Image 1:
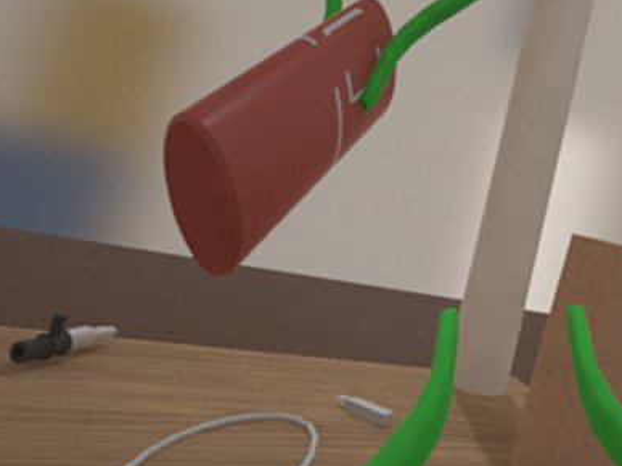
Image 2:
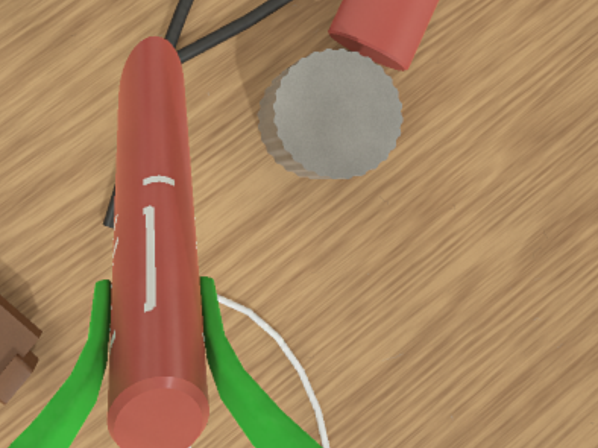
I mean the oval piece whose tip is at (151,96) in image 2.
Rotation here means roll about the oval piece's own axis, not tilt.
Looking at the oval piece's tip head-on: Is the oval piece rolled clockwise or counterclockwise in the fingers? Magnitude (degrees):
4° counterclockwise

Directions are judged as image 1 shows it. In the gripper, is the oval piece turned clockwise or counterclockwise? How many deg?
4° counterclockwise

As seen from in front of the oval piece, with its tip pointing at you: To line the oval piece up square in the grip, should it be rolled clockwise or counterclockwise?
clockwise
